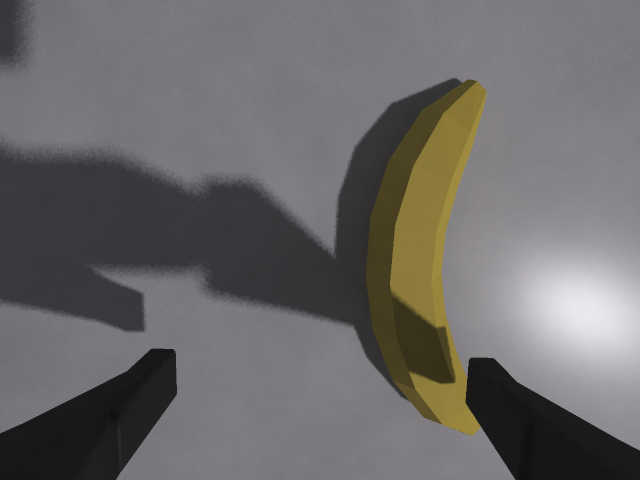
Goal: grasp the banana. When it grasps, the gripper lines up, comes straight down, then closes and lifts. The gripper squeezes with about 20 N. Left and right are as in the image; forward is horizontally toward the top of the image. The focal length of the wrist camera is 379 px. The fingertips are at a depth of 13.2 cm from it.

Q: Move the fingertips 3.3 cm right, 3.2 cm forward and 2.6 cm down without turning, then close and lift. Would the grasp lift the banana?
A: Yes
